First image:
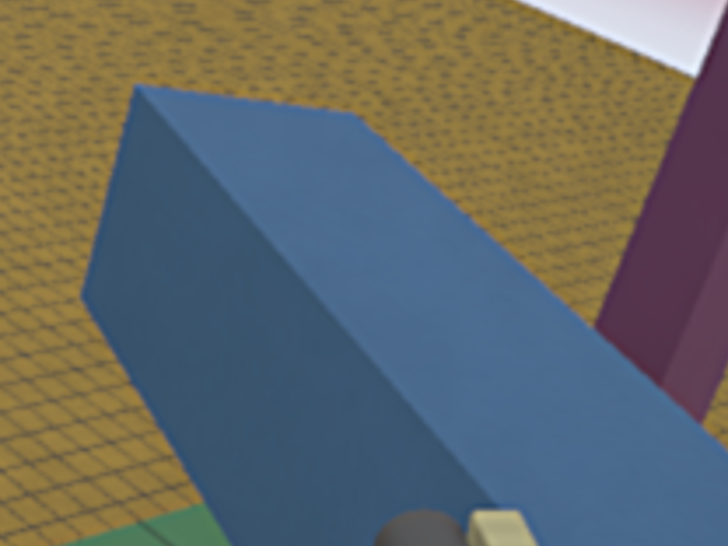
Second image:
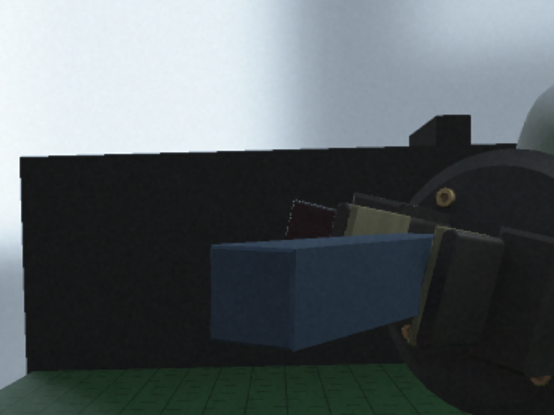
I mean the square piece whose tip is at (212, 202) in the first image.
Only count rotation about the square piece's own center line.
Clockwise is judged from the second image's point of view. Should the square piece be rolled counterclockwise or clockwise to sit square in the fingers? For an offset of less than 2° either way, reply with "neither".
clockwise
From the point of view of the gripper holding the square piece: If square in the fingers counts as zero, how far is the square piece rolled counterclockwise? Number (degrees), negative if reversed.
-10.9
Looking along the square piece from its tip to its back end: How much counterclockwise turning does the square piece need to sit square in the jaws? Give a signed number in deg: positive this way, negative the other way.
-10.9
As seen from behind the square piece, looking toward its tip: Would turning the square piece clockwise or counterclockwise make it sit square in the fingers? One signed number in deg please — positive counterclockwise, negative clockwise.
10.9
